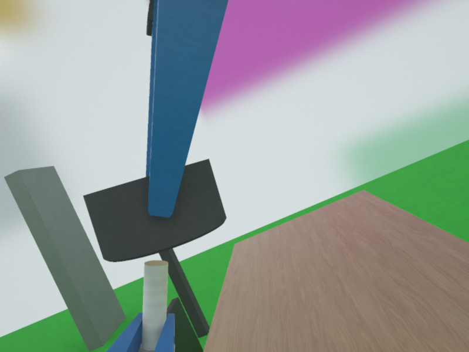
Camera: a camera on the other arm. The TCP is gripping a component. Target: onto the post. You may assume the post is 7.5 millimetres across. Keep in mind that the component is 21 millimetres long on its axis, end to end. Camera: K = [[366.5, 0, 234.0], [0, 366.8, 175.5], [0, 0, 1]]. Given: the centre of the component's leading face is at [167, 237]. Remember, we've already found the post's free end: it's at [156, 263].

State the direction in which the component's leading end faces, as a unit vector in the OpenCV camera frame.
[0.28, 0.96, 0.06]
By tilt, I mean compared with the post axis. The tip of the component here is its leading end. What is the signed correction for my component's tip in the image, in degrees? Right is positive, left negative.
-19°
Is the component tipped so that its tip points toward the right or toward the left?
Its tip points toward the right.
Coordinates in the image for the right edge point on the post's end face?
[168, 262]
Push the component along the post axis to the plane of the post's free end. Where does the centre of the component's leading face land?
[166, 262]
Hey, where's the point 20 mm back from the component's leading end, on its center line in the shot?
[149, 178]
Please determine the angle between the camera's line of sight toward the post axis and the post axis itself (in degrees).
76°
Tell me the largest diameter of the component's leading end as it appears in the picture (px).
130 px
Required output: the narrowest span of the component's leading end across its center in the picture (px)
21 px
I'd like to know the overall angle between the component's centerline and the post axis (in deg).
19°
